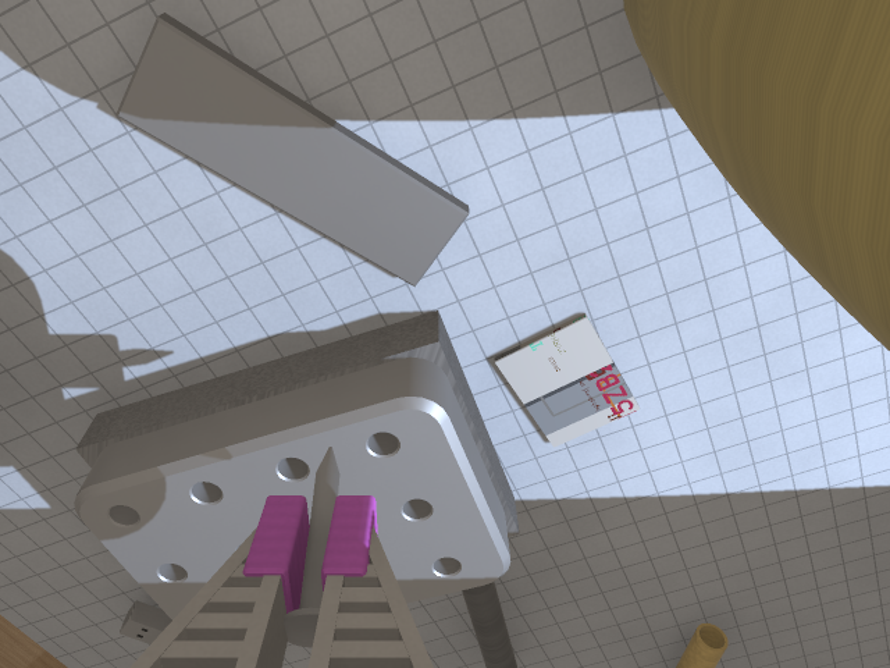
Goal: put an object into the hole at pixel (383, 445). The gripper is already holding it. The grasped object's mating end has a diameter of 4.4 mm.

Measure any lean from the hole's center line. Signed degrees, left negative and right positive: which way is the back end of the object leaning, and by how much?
+2°
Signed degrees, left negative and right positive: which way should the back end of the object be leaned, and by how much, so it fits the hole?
-2°
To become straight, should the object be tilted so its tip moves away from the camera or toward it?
It should be tilted so its tip moves away from the camera.
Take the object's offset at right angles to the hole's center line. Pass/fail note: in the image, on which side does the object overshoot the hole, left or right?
Left
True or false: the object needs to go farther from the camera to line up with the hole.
True
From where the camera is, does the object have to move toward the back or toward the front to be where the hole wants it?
back
